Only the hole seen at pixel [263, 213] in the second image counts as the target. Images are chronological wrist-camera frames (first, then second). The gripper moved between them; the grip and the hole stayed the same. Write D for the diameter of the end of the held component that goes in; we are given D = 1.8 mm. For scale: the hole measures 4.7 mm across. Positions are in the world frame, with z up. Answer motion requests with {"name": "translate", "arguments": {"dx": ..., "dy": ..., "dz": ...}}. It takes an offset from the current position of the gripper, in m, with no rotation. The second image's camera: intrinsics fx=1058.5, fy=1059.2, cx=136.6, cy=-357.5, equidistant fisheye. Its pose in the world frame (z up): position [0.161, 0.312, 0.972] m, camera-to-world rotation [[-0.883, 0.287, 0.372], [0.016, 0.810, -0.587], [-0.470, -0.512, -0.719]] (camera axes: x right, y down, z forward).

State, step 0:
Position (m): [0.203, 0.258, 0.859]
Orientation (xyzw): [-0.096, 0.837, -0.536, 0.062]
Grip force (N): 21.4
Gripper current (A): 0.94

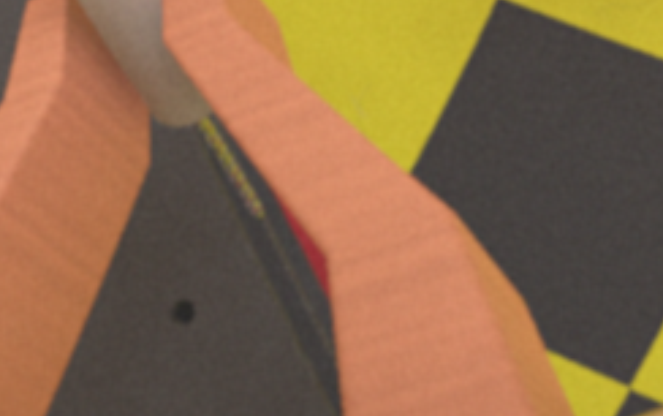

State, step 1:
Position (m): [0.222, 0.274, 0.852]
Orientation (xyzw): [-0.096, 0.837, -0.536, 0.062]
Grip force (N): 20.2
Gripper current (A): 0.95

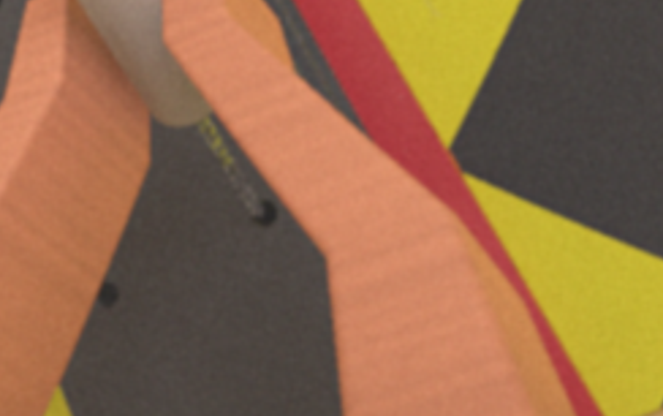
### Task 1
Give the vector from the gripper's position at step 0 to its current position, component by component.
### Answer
[0.019, 0.016, -0.007]
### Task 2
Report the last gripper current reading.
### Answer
0.95 A
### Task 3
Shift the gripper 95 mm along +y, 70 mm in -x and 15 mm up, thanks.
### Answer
{"name": "translate", "arguments": {"dx": -0.070, "dy": 0.095, "dz": 0.015}}
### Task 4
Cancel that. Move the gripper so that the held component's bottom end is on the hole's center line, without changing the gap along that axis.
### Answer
{"name": "translate", "arguments": {"dx": 0.000, "dy": -0.001, "dz": 0.000}}
